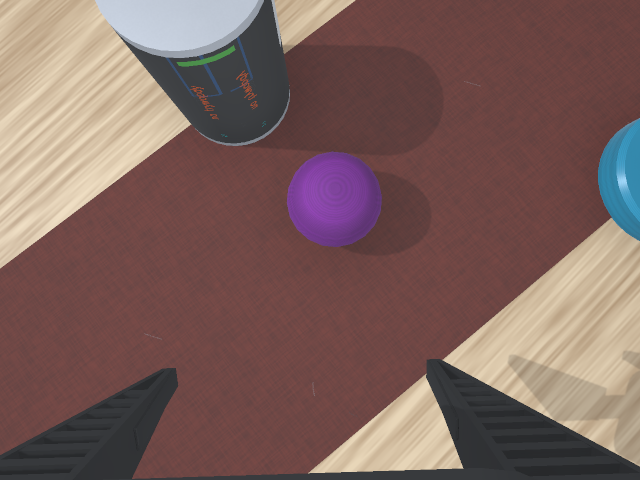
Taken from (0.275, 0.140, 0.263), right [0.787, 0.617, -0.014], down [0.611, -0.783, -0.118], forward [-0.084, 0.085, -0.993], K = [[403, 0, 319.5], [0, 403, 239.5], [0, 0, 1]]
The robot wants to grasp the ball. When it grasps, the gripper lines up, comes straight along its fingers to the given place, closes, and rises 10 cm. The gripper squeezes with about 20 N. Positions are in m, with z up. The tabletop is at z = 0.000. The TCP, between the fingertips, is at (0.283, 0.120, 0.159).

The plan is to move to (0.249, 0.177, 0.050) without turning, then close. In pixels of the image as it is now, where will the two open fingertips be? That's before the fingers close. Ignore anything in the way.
(272, 206) and (387, 201)

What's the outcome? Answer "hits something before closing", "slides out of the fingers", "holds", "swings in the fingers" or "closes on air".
slides out of the fingers

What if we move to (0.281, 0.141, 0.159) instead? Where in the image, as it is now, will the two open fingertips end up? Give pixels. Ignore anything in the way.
(225, 306) and (470, 297)

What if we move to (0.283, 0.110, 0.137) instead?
(183, 387) and (388, 380)

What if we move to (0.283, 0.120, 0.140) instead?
(201, 362) and (409, 355)

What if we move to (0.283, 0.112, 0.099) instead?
(220, 359) and (376, 354)
